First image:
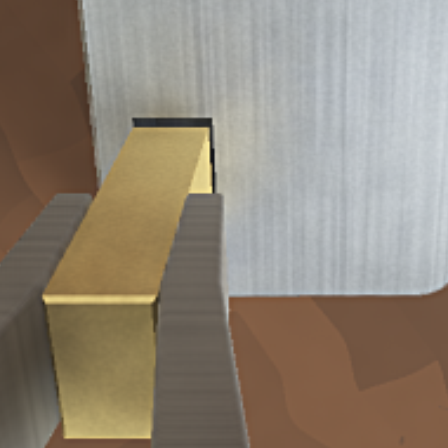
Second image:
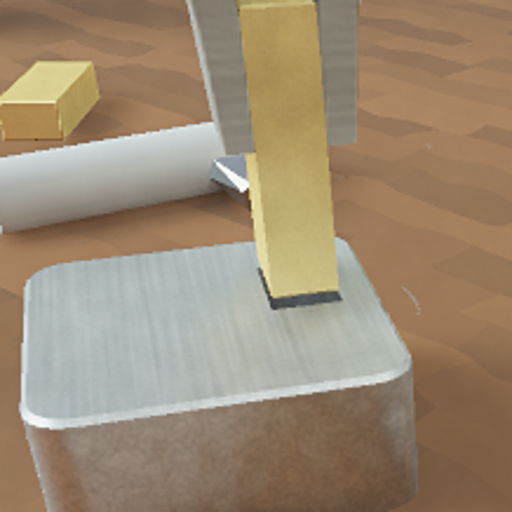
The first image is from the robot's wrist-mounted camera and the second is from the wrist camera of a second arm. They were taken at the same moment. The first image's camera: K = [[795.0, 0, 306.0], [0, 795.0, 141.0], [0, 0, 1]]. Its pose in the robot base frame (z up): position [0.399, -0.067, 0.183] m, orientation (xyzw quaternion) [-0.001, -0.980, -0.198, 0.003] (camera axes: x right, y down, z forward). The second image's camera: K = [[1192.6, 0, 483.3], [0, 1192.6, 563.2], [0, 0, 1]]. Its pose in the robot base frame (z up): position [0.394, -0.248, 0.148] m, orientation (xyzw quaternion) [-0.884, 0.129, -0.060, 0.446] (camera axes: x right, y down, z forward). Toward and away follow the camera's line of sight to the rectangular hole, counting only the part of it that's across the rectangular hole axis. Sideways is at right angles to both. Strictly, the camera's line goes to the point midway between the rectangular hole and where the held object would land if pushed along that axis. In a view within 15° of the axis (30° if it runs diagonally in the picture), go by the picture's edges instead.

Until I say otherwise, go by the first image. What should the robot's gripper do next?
It's lined up and straight, so slide it straight in.
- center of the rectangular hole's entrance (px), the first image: [176, 174]
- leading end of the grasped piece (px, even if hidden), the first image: [175, 179]
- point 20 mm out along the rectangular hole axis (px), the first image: [159, 223]
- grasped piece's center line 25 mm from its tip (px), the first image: [151, 245]
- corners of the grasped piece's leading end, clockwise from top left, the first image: [137, 129], [205, 129], [210, 227], [146, 227]
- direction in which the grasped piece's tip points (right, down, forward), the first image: [0.00, -0.39, 0.92]
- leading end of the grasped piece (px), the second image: [297, 275]
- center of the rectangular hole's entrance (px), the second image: [298, 284]
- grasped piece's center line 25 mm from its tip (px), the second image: [285, 159]
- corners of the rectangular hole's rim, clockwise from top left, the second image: [256, 268], [323, 260], [343, 301], [271, 310]
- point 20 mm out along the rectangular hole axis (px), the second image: [288, 193]
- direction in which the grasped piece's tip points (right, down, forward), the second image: [0.00, 0.80, 0.59]
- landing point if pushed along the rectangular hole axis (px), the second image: [298, 283]
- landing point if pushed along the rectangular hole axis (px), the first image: [176, 176]
